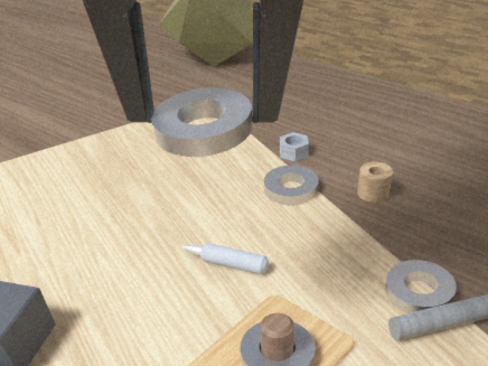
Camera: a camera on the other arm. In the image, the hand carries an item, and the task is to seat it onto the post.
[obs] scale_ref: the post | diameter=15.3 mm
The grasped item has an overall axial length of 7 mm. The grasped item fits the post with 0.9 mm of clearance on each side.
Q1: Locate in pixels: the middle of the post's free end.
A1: x=277, y=322
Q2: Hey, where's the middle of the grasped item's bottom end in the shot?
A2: x=204, y=130
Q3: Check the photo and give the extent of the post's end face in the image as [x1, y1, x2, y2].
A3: [264, 313, 289, 331]
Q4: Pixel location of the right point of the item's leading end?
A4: x=252, y=124
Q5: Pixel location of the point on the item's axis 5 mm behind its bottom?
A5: x=202, y=117
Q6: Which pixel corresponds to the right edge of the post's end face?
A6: x=289, y=321
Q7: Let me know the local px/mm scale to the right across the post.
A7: 2.2
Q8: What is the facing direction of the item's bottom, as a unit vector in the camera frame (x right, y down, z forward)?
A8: [0.10, 0.66, 0.75]
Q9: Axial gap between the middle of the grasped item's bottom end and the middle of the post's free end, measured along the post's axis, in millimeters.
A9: 84.2 mm
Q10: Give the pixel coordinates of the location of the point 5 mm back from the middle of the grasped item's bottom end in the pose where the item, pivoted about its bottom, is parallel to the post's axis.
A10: x=202, y=117
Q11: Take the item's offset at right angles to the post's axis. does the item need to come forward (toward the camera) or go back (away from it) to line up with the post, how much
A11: forward, 19.2 mm
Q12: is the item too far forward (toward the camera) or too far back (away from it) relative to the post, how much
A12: too far back, 19.2 mm
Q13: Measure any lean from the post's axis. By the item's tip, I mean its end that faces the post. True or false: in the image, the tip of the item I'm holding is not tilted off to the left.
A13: True
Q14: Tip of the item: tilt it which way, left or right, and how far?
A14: 3° to the left
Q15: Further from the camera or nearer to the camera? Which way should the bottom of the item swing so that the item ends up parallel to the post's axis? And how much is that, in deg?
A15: Nearer, 1 degree
